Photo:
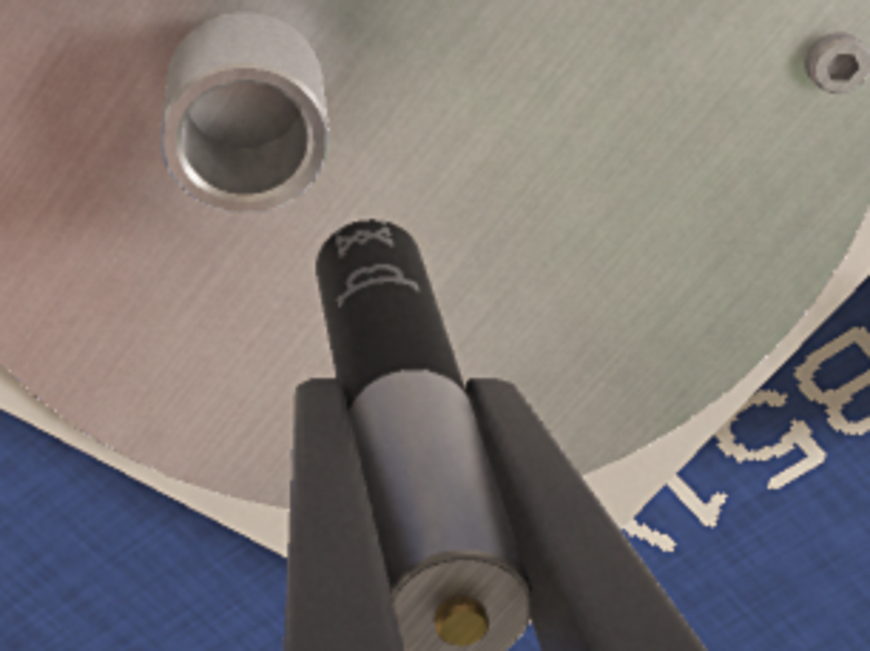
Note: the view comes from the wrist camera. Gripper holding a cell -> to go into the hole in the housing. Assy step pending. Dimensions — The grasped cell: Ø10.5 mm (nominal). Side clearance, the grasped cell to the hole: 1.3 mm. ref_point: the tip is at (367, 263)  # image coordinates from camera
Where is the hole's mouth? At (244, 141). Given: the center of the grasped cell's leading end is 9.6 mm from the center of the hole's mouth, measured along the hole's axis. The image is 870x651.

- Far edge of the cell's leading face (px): (371, 306)
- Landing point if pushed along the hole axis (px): (359, 212)
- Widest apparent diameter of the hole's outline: 127 px
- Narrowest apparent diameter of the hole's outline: 112 px
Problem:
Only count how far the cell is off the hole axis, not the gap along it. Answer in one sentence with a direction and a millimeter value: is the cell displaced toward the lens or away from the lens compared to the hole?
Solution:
It is displaced 9.5 mm away from the lens.
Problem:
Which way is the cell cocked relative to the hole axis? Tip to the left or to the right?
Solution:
Left
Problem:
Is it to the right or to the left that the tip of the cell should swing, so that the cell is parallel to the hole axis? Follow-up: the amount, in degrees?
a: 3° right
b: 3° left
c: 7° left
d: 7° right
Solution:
a
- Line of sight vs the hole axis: 28°
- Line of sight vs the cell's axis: 33°
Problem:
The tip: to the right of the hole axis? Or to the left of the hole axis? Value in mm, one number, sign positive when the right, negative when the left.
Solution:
11.3
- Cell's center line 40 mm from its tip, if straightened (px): (417, 573)
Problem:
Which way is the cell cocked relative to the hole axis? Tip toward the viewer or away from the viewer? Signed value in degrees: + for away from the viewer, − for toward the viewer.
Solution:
0
